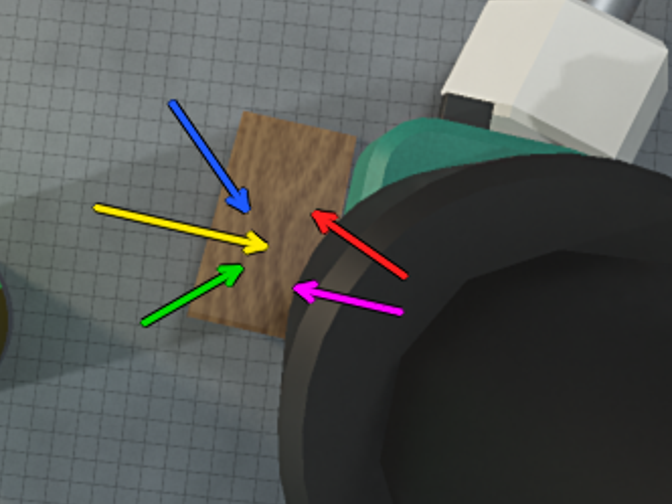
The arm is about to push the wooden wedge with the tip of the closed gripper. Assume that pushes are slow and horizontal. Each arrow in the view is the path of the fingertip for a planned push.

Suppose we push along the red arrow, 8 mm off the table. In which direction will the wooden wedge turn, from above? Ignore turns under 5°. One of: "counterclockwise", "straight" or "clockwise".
counterclockwise
